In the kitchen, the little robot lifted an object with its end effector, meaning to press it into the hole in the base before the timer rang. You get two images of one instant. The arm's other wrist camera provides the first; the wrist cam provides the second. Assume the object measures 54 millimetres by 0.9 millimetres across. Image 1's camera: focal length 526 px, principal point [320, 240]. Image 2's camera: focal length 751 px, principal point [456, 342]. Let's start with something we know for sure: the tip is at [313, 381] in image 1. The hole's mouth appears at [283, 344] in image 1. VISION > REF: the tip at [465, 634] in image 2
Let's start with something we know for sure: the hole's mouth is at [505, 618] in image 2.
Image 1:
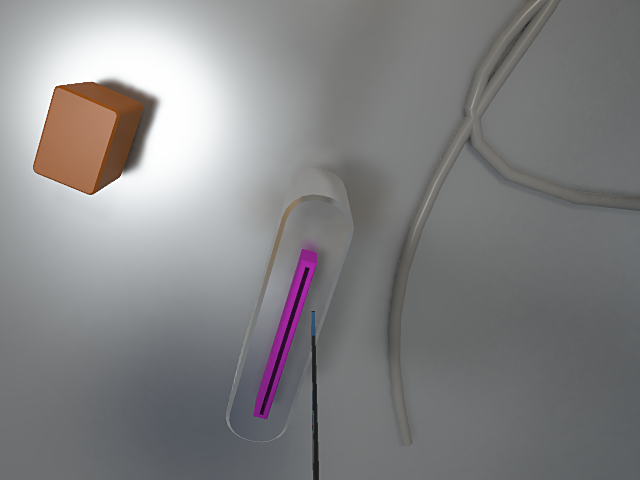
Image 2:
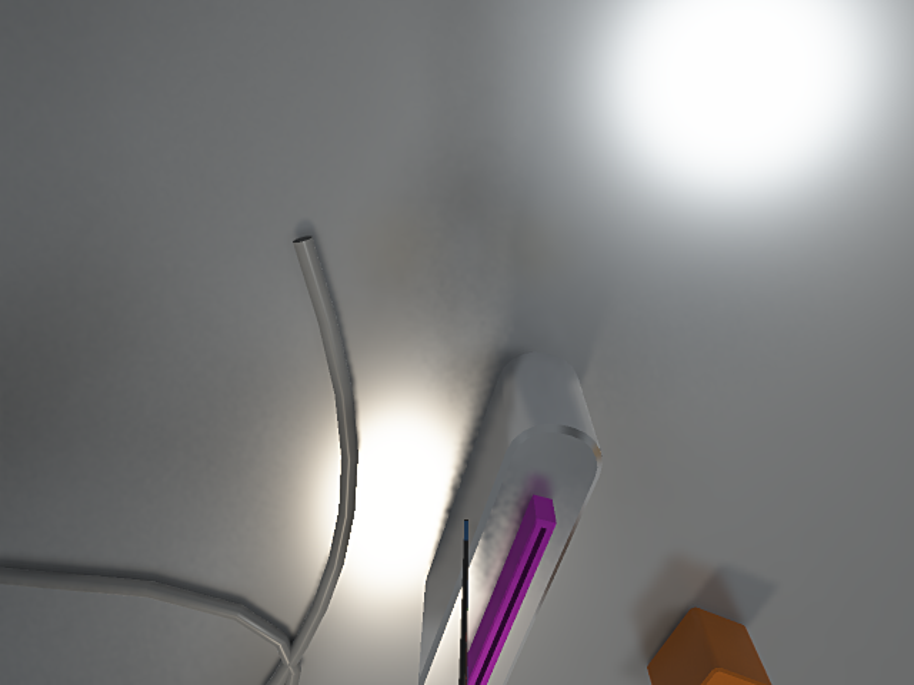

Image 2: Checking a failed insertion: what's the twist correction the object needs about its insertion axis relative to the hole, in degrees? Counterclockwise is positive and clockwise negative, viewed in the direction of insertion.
-17°
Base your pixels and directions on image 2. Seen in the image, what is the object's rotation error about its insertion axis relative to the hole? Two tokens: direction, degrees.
anticlockwise 17
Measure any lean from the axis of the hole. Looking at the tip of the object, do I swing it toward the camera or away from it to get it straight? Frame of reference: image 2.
Toward
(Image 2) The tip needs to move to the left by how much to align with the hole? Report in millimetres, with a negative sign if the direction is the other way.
-9.1
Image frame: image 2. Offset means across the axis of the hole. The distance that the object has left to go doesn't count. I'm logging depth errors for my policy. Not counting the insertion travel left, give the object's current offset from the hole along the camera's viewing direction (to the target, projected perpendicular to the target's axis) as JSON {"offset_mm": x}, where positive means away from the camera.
{"offset_mm": -6.2}
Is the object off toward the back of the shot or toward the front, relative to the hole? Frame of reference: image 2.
Toward the front
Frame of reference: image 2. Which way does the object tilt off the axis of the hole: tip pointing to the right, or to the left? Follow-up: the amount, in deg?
0°
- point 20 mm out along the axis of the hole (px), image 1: [279, 383]
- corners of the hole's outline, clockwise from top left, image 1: [304, 269], [308, 270], [263, 412], [260, 411]
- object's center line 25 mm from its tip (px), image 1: [314, 455]
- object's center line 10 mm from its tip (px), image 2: [465, 662]
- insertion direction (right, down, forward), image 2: [0.01, -0.40, 0.92]
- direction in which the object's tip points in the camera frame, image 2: [0.03, -0.20, 0.98]
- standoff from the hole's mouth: 10.9 mm
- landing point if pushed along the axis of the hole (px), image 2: [465, 598]
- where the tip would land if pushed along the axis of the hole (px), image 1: [313, 360]
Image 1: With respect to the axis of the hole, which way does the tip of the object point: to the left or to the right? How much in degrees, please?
left, 2°
